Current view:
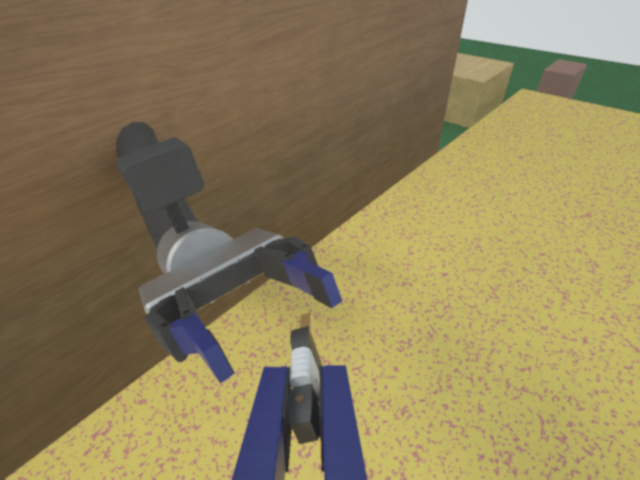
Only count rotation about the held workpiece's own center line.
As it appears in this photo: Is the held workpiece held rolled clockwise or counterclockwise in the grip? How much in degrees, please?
Counterclockwise, 15 deg
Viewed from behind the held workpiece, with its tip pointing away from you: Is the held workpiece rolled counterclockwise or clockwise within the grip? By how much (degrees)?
Counterclockwise, 15 deg
